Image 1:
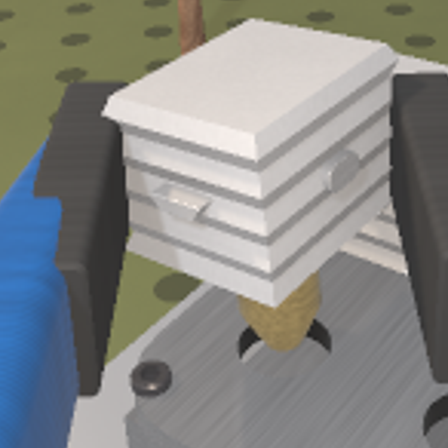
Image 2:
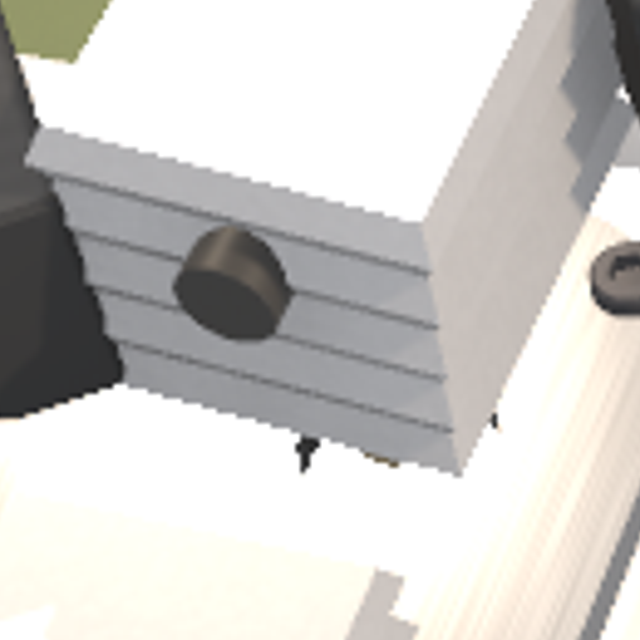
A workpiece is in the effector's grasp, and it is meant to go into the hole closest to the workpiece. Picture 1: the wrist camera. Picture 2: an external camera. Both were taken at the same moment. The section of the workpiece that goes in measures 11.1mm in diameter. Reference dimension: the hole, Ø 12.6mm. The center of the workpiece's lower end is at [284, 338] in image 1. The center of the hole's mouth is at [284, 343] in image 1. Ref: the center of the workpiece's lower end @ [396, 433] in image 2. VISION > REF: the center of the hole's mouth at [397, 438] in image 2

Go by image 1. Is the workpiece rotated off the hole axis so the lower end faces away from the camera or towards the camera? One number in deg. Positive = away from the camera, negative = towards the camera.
-2
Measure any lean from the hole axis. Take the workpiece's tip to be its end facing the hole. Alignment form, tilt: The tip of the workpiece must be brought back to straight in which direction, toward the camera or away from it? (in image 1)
The tip must be brought back 2° away from the camera.
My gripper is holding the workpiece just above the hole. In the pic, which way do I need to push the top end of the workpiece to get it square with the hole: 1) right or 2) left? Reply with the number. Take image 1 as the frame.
1
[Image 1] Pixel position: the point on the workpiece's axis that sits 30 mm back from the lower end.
[261, 139]
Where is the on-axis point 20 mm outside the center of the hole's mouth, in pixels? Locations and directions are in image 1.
[278, 217]
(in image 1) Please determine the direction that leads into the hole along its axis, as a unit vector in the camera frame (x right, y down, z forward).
[0.04, 0.92, 0.39]
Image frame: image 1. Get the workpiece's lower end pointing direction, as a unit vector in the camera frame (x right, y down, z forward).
[0.09, 0.93, 0.36]
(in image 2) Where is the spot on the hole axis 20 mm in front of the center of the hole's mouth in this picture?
[342, 229]
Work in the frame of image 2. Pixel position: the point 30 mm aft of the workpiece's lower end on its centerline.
[344, 111]
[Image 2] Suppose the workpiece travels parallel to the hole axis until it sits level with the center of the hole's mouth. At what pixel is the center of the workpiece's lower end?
[398, 440]
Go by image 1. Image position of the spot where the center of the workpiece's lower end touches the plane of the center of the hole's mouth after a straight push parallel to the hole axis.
[284, 342]
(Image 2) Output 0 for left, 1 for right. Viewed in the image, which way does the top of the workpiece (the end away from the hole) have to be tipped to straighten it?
0
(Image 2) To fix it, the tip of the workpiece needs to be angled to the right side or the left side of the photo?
It needs to be angled to the right side.
